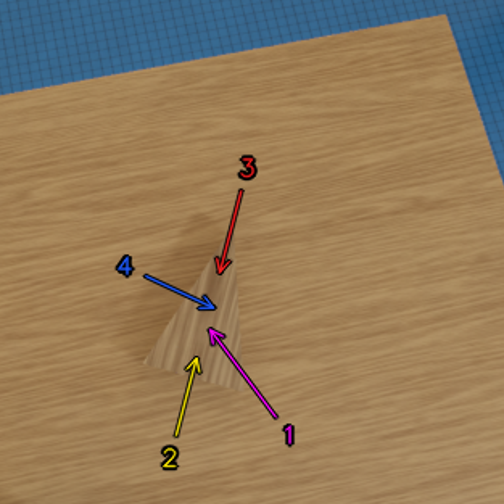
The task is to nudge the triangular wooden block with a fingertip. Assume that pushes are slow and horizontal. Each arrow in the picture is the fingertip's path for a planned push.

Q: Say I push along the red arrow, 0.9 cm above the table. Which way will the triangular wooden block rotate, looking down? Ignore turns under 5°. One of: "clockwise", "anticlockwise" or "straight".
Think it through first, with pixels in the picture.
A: The push goes from (241, 190) to (219, 272).
In the picture, it goes mostly down.
The center of mass is at (205, 326).
The push's line passes through the center of mass.
Pushing down, through the center of mass, slides it with almost no turn.
Answer: straight
